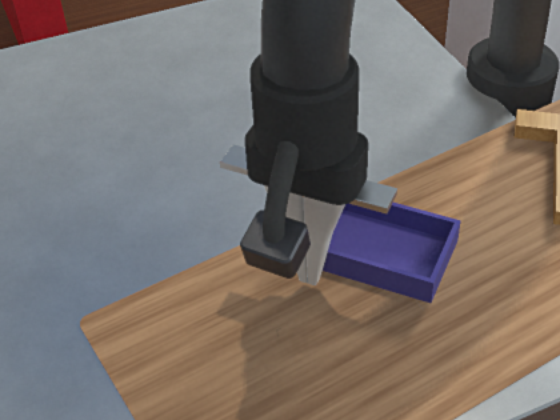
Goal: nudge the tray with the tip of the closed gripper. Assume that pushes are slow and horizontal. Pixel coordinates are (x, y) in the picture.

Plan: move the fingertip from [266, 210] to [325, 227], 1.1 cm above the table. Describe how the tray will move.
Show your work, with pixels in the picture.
In the picture, it goes mostly right.
The center of mass is at [372, 243].
The push's line passes through the center of mass.
Pushing right, through the center of mass, slides it with almost no turn.
Answer: It slides along with almost no turn.
